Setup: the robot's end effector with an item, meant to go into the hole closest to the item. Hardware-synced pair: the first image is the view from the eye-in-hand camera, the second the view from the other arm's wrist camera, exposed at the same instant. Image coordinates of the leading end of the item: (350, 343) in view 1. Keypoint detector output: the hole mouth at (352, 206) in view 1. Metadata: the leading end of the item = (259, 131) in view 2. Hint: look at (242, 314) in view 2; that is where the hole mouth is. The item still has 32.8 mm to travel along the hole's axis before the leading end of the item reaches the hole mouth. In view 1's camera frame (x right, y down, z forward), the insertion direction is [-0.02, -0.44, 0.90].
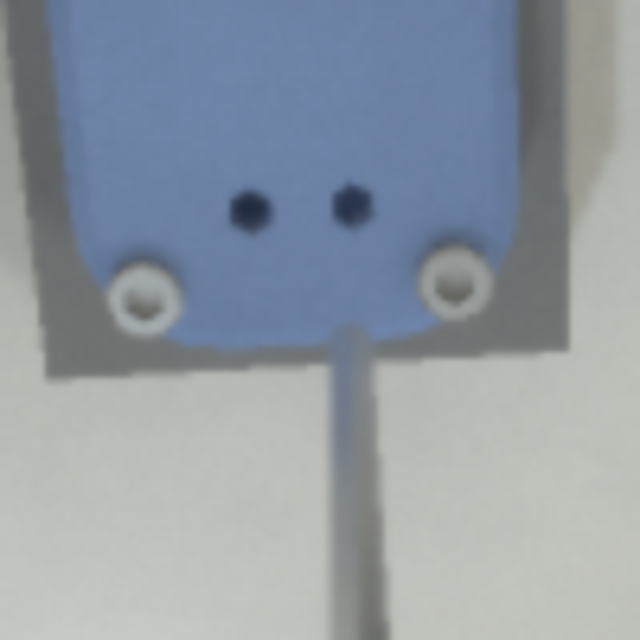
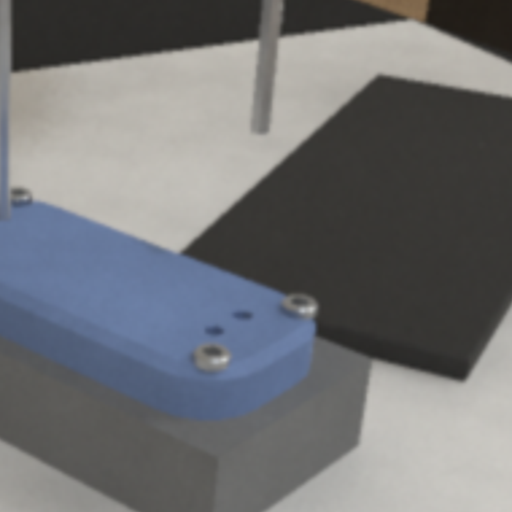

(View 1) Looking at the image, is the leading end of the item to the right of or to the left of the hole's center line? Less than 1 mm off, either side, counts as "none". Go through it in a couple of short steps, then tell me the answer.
Leading end at (350, 343), hole at (352, 206)
Gap along the axis ≈ 32.8 mm
Pushed straight in, it lands at (346, 207)
Its miss has a component of 6.0 px to the left
Scale that way ≈ 12.75 px/mm
Offset = 6.0 / 12.75 = 0.5 mm
Answer: none

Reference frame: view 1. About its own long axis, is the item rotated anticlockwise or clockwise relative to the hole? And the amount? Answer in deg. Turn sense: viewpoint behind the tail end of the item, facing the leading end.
Hard to tell from this view: somewhere between 25 degrees clockwise and 11 degrees anticlockwise. A closer look or another angle would help.
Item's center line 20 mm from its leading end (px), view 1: (354, 455)
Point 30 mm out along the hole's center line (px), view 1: (357, 329)
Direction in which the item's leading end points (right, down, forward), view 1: [-0.02, -0.44, 0.90]
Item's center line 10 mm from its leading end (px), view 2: (266, 70)
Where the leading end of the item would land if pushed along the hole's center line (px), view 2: (240, 315)
